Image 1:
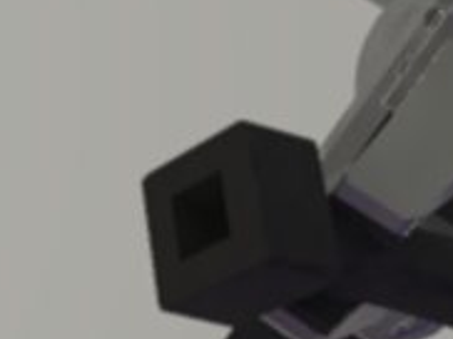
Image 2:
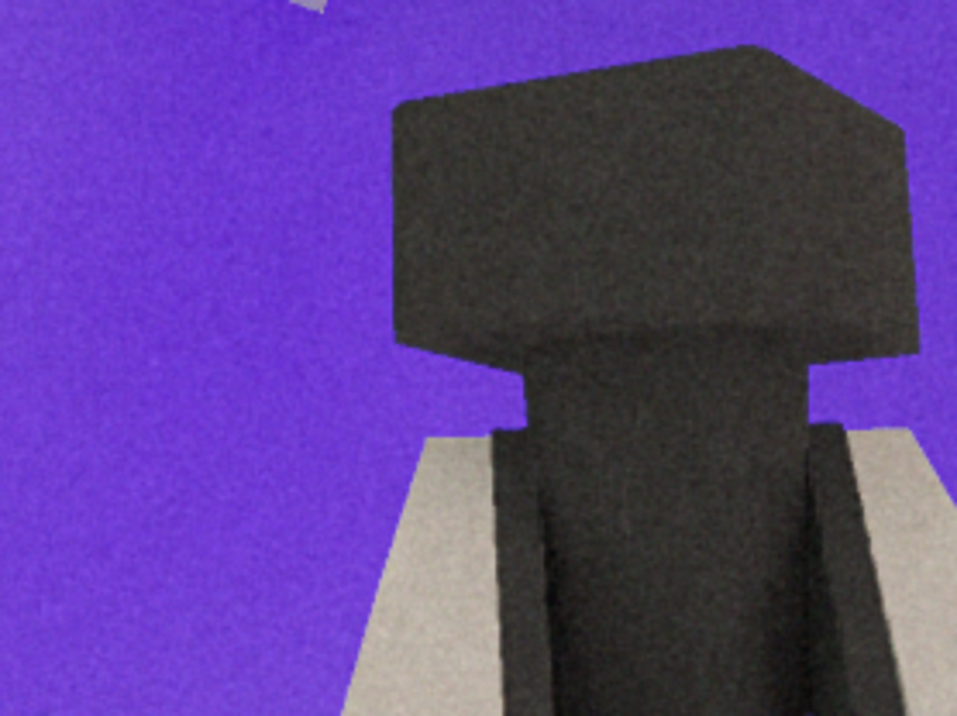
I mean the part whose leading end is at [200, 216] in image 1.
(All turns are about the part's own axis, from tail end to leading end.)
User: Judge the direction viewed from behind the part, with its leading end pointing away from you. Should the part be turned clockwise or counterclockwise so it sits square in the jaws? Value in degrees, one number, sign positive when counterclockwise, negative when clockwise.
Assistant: -30
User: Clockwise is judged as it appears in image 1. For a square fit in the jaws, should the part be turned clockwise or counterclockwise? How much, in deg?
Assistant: Counterclockwise, 30°
